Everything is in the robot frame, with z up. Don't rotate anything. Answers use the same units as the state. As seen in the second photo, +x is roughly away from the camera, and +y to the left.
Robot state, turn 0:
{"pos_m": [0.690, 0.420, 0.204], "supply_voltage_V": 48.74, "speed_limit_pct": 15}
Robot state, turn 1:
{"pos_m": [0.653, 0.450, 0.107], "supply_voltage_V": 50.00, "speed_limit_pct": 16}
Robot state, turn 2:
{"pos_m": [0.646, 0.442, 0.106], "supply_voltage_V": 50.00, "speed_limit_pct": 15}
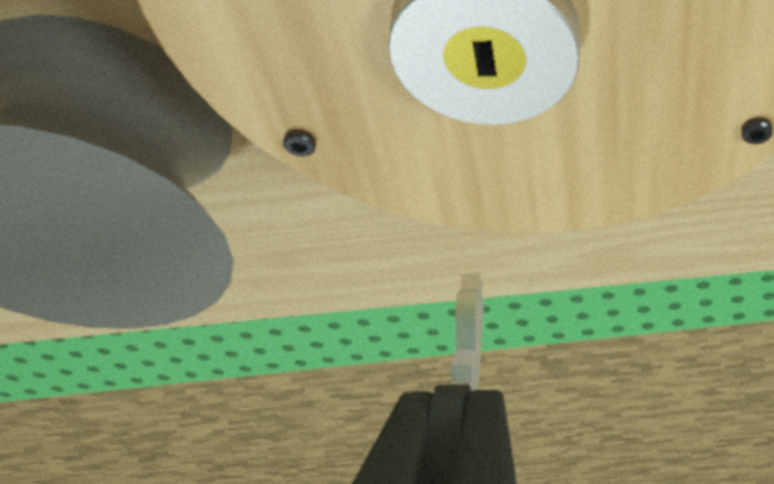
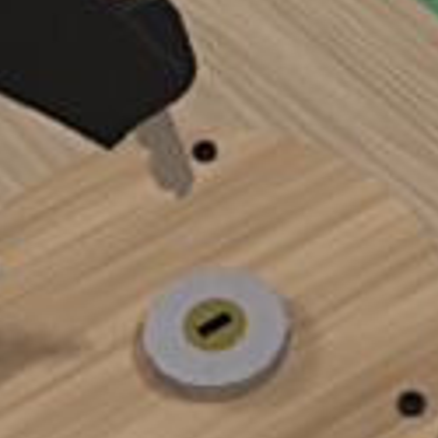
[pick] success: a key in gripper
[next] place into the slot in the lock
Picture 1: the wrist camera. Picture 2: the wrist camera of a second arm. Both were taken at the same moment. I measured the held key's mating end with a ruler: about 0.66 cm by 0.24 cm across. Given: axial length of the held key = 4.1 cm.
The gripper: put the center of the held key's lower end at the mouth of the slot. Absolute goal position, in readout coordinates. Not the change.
[0.646, 0.442, 0.066]

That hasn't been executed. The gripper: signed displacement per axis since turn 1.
[-0.007, -0.008, -0.001]
